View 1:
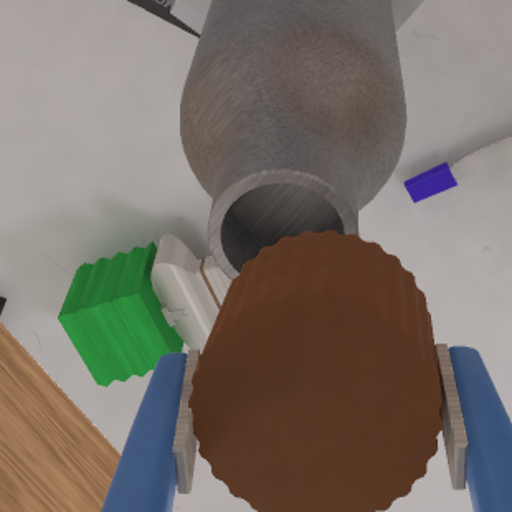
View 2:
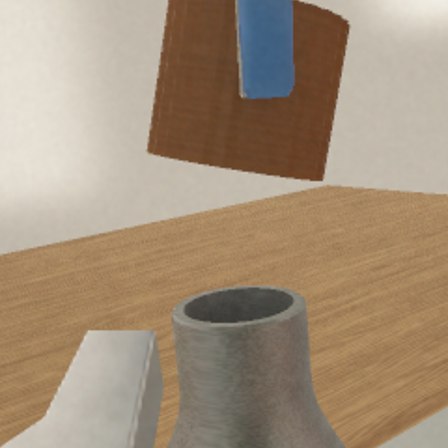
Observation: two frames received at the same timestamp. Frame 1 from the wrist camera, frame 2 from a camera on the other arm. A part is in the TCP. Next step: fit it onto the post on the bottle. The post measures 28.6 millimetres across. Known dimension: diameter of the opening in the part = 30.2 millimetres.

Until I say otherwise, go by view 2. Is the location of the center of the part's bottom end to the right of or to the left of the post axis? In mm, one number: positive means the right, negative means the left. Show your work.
Leading end at [235, 166], post at [238, 304]
Gap along the axis ≈ 30.1 mm
Pushed straight on, it lands at [248, 315]
Its miss has a component of 8.7 px to the right
Scale that way ≈ 4.86 px/mm
Offset = 8.7 / 4.86 = 1.8 mm
Final answer: 1.8

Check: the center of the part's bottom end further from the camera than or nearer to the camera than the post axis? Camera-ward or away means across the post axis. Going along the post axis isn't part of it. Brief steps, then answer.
View 2: leading end at [235, 166], post at [238, 304]
View 1: leading end at [325, 331], post at [282, 237]
Let g be the gap along the axis, d the offset away from view 2's camera, and s the offset to the right in view 2
s ≈ 1.8 mm
In view 2 it looks 26.2 mm out along the axis: 0.95 g + 0.3 d = 26.2
In view 1 it looks 8.1 mm across the axis (right is positive): -1.0 d + 0.02 s = 8.1
Solving: g = 30.1 mm, d = -8.1 mm
Final answer: nearer

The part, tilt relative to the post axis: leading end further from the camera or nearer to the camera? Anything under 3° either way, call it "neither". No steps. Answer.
nearer

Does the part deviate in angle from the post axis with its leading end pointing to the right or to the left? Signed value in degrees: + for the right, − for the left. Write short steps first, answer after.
Leading end at [235, 166]
10 mm back along its center line: [243, 114]
If it were straight, that would be at [230, 113]
The difference has a component of 12.8 px to the right
At about 5.27 px/mm, that's 12.8 / 5.27 = 2.4 mm
Its rear end leans asin(2.4 / 10) = 14° that way, so its leading end points to the left
Final answer: -14
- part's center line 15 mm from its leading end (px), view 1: [319, 369]
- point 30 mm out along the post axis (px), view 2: [226, 163]
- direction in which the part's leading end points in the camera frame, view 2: [-0.16, 0.98, 0.11]
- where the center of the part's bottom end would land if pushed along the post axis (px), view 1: [326, 234]

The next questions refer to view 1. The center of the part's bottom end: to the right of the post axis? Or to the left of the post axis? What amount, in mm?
8.2 mm right
